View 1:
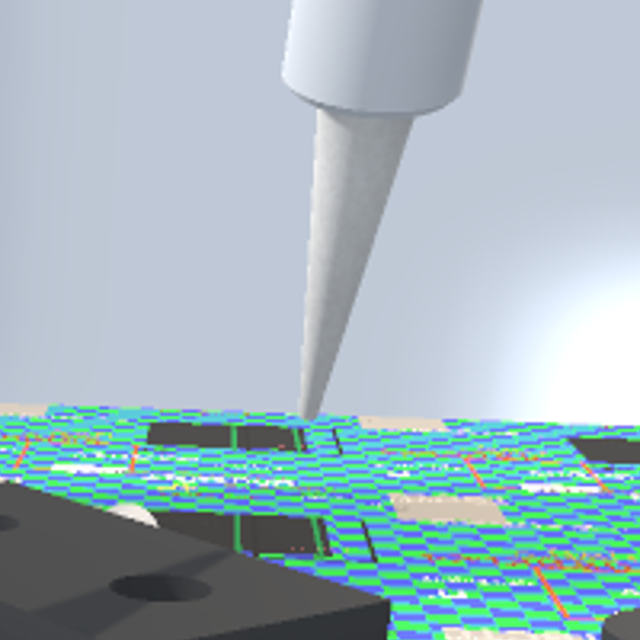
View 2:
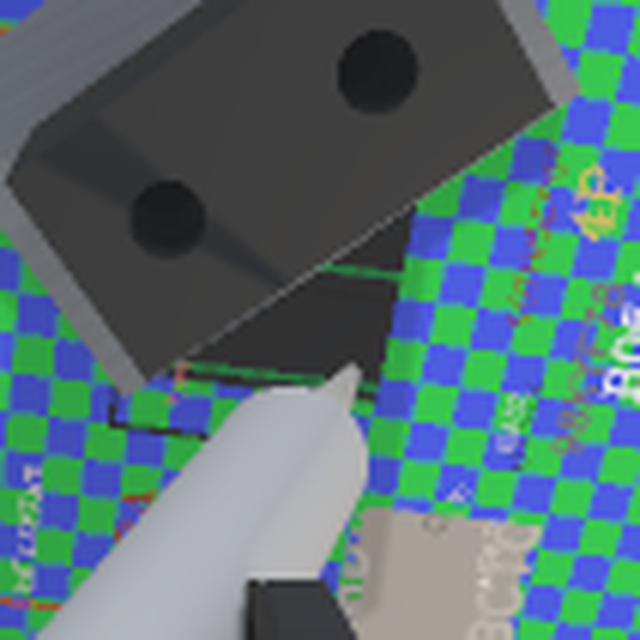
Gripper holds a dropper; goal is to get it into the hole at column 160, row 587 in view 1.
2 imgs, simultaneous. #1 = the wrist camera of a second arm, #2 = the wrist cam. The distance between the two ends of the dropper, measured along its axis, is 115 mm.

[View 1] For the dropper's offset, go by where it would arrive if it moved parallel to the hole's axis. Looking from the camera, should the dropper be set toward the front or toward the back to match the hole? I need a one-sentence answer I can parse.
It should be set toward the front.
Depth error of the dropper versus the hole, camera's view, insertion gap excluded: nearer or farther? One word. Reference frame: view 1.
farther
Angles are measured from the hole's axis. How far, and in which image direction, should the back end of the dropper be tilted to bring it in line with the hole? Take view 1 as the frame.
3° to the left
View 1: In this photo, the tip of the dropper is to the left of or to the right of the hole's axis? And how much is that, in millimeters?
right, 14 mm
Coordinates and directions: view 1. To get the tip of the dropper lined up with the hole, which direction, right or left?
left
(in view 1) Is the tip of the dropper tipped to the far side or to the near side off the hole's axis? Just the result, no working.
far side
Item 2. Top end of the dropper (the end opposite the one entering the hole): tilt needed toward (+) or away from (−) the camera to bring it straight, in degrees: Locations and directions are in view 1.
-18°
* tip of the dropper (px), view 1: [307, 416]
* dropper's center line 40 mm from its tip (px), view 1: [378, 45]
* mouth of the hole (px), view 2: [167, 220]
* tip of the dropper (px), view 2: [352, 372]
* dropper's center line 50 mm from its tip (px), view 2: [265, 499]
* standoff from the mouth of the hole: 14 mm
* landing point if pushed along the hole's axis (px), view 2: [340, 346]
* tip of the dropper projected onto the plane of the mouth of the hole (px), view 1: [294, 533]
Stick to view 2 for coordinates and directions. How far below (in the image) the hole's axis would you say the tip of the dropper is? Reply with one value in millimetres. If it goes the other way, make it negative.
18
